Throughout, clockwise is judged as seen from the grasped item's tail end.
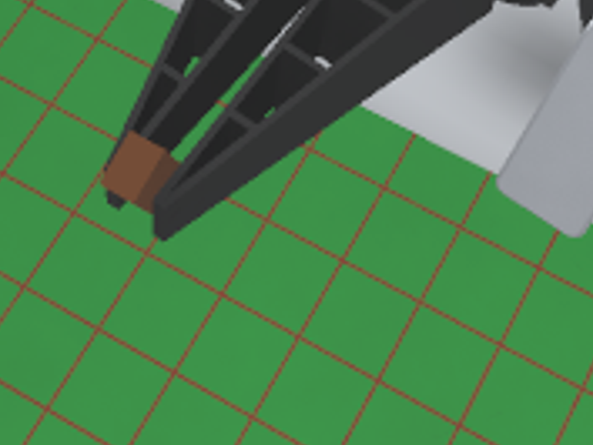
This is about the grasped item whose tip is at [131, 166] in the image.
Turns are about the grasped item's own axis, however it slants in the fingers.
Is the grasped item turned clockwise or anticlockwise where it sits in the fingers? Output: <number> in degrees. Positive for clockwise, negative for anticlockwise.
5
